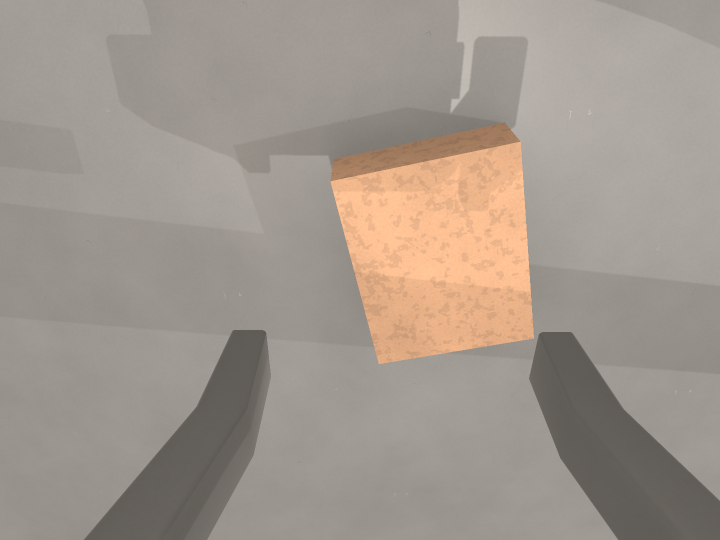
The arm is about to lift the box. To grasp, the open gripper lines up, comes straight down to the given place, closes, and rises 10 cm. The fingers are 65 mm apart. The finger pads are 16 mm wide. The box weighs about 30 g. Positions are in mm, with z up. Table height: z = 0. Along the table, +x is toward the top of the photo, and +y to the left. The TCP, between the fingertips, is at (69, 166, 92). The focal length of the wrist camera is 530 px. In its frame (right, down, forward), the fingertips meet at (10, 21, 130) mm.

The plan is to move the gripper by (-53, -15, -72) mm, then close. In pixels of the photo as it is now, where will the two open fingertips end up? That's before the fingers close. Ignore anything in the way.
(343, 341) and (500, 342)

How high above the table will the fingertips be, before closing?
20 mm

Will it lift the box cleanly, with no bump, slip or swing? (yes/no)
no
